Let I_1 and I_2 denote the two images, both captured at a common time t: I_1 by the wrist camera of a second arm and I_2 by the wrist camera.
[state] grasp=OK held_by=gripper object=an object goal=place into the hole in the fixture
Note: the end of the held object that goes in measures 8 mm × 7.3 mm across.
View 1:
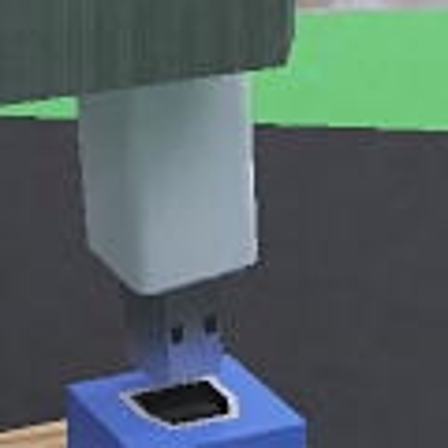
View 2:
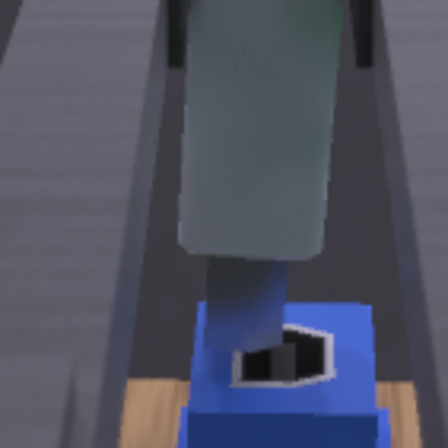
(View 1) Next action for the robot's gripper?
Swing the object's top 3.8° right and 5.9° away from the camera, pivoting on its leading end. Move the object 4.0 mm towards the camera. Then push it straight in.
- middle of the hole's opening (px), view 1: (184, 403)
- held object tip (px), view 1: (180, 364)
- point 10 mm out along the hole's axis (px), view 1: (185, 308)
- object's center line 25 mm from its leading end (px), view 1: (164, 131)
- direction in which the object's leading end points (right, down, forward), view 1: [0.04, 0.85, 0.52]
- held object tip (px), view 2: (243, 325)
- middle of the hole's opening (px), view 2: (283, 355)
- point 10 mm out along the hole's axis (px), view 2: (283, 259)
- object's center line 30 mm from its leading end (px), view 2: (262, 45)
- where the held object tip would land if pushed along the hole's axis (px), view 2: (243, 347)
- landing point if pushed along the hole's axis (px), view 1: (180, 385)
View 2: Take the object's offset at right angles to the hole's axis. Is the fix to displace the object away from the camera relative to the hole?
No
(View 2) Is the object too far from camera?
Yes
